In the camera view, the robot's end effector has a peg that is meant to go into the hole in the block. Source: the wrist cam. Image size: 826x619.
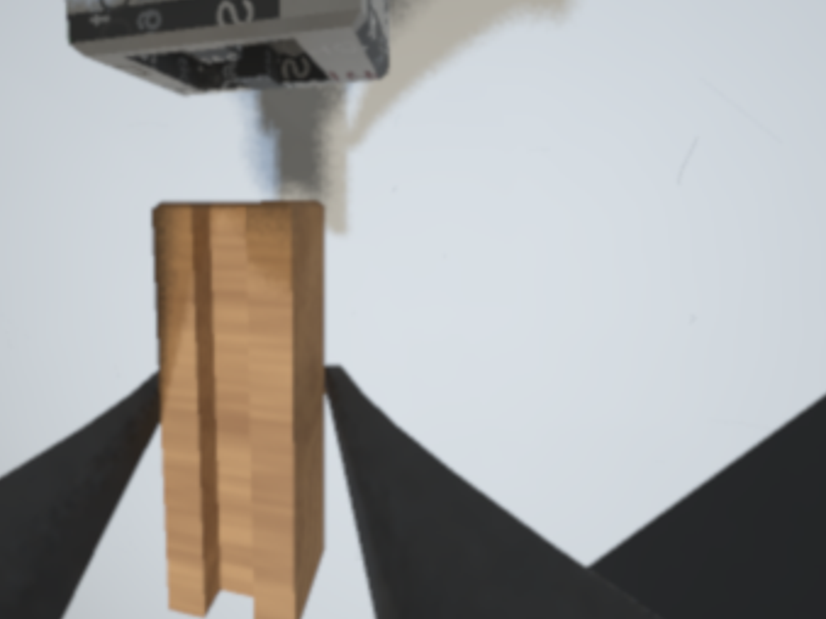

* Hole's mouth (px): [238, 69]
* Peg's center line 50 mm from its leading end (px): [250, 459]
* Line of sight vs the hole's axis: 77°
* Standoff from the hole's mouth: 2.25 cm
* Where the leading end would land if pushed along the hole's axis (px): [242, 71]
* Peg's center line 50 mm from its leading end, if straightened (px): [250, 459]
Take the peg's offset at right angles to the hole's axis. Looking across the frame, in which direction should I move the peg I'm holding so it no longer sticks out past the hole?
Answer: To the left.
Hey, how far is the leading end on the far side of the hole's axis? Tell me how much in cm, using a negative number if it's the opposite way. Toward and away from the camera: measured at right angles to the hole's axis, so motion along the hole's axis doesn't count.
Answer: +0.14
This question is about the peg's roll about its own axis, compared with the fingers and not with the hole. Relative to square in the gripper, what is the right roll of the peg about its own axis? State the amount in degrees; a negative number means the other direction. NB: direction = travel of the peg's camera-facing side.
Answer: -17
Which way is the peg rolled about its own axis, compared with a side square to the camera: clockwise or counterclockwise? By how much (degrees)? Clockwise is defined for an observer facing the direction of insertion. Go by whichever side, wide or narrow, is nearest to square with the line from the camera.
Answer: Counterclockwise, 21°
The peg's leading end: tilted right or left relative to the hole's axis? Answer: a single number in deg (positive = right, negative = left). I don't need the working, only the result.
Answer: 0
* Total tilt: 0°
